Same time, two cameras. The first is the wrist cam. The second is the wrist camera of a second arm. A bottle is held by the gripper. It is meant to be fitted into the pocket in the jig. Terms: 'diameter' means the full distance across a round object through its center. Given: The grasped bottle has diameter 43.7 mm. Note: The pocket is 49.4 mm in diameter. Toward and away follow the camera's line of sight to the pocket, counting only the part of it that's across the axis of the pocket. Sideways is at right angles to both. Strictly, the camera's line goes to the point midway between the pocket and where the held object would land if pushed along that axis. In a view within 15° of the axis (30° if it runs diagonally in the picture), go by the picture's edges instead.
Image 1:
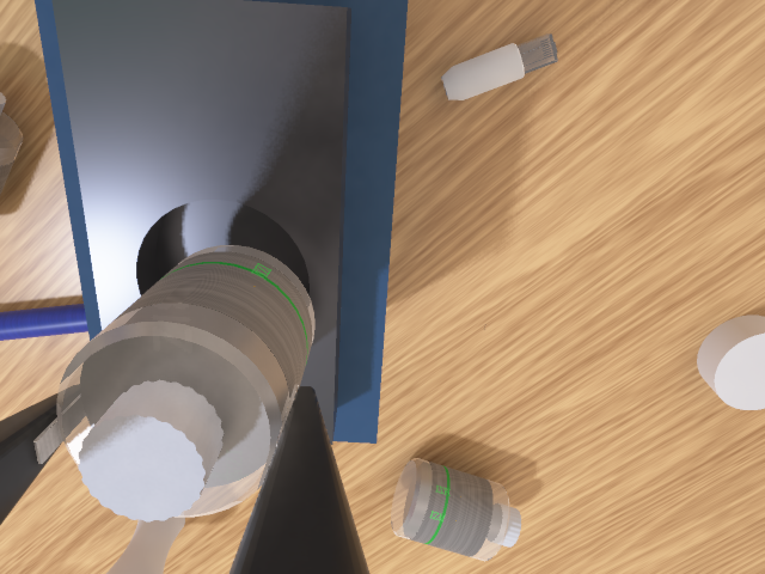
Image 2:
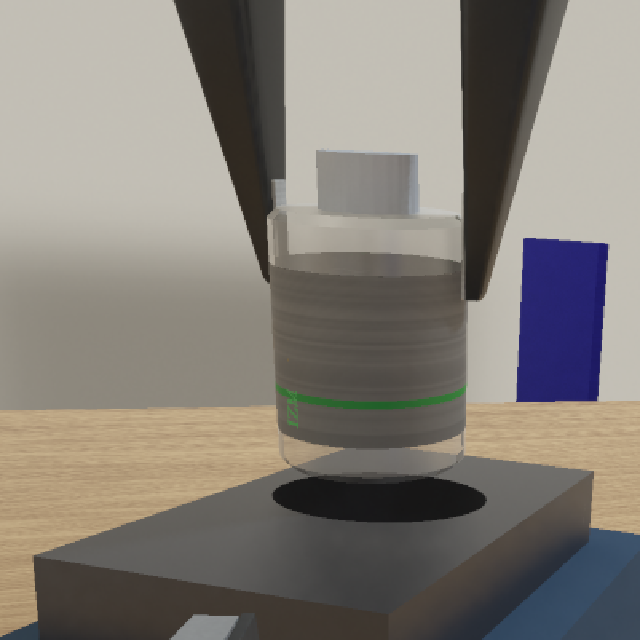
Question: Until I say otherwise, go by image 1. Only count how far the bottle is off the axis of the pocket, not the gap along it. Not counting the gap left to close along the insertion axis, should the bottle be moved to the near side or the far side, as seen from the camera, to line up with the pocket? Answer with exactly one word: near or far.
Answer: near
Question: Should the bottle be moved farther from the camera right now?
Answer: No
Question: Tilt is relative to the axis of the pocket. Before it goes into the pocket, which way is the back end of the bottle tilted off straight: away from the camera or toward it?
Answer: The back end is tilted 4° toward the camera.
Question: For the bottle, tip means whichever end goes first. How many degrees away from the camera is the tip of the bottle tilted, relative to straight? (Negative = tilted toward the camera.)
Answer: 4°
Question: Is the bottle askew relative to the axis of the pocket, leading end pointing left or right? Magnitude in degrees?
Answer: Right, 3°
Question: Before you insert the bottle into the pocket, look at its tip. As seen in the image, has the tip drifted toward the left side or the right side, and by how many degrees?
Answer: The right side, 3 degrees
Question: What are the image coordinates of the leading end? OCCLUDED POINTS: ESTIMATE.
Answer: (238, 318)
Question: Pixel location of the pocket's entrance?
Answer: (223, 283)
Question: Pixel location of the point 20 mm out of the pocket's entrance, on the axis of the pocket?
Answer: (203, 315)
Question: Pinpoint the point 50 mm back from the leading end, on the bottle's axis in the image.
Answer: (178, 412)
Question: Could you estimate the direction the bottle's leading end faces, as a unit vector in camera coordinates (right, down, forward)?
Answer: [0.01, -0.33, 0.94]
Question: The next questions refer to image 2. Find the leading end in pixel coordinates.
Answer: (373, 458)
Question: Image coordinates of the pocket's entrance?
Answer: (381, 495)
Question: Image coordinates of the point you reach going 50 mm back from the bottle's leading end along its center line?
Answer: (369, 241)
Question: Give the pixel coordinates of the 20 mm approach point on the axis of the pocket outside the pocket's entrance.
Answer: (382, 410)
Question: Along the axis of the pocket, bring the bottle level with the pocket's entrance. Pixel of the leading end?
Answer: (373, 486)
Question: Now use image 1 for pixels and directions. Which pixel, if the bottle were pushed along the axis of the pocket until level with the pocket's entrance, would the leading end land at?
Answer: (243, 307)
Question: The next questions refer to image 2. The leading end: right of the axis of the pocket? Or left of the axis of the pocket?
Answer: Left
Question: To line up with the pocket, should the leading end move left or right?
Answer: Right
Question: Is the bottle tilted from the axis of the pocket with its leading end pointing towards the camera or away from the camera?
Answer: Away
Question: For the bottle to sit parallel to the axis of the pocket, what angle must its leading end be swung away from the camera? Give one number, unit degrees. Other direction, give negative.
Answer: -5
